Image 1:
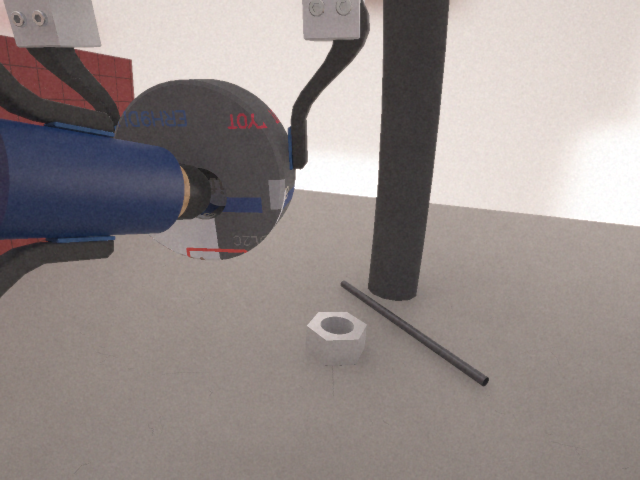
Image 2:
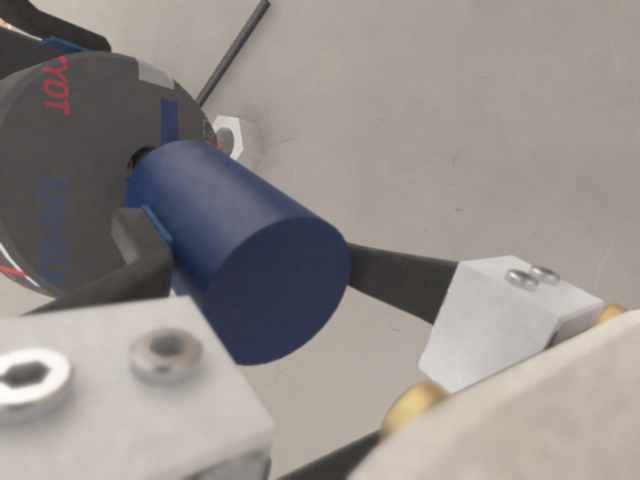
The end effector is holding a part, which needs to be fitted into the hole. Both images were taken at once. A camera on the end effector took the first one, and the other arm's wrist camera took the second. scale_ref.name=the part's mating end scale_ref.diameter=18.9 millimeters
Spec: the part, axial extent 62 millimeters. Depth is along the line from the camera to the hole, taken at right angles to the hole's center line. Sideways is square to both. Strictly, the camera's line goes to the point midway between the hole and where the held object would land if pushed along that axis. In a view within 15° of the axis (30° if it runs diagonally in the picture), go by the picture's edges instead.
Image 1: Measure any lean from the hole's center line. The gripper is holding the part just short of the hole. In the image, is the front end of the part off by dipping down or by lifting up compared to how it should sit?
down
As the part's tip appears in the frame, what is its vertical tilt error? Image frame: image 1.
Tip tilted down
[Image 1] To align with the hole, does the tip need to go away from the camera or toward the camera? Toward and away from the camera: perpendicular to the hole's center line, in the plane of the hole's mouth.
Away
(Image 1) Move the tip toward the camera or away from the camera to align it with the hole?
Away
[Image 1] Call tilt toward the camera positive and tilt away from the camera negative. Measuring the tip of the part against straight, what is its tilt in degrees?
+10°
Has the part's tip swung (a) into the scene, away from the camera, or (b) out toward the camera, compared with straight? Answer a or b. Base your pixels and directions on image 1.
b
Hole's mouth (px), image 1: [201, 194]
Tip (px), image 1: [195, 192]
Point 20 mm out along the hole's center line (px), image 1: [174, 211]
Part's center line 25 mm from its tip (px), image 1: [131, 188]
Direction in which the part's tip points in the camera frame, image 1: [0.50, -0.04, 0.86]
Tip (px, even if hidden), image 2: [165, 175]
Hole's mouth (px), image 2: [158, 180]
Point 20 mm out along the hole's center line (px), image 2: [207, 179]
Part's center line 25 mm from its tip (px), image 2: [199, 210]
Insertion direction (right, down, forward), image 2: [-0.84, -0.06, 0.54]
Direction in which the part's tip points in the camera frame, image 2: [-0.58, -0.42, 0.70]
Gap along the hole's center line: 6 mm
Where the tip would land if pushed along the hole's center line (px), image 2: [151, 175]
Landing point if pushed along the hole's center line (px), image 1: [203, 188]
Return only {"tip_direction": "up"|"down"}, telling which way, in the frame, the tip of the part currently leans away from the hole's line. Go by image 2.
{"tip_direction": "up"}
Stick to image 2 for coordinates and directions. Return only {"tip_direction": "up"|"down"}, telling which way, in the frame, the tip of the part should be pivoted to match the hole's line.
{"tip_direction": "down"}
